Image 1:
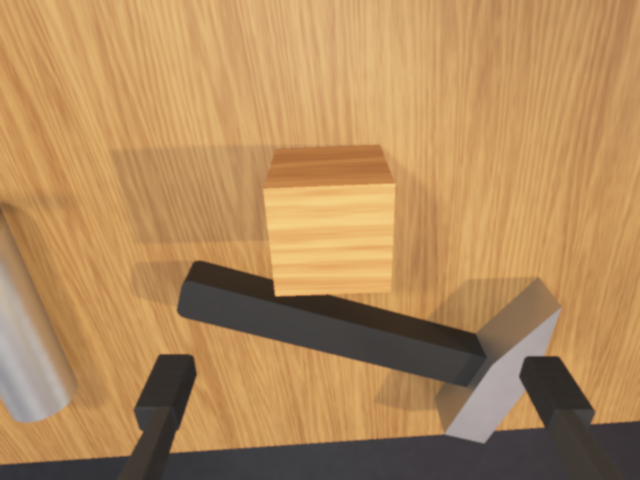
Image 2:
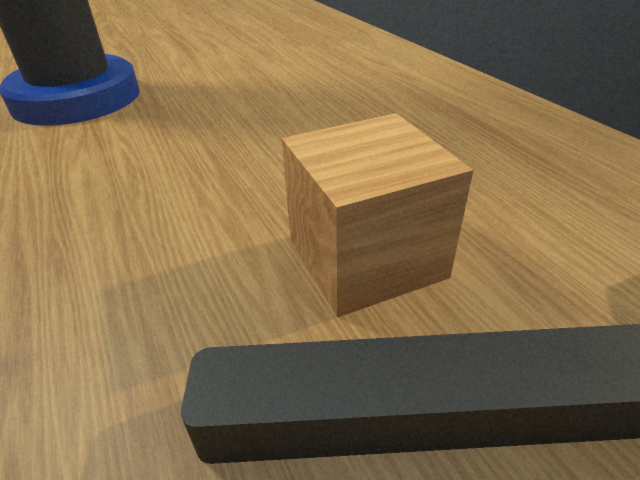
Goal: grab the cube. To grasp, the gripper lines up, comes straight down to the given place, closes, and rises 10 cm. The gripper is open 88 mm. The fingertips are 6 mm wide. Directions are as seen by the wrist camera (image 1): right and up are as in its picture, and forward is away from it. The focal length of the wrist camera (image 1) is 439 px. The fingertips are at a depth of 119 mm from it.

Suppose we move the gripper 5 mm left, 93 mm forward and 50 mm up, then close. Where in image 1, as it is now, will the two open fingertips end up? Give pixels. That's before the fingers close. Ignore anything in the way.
(240, 207) and (423, 208)

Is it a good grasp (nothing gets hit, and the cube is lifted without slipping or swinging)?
Yes.
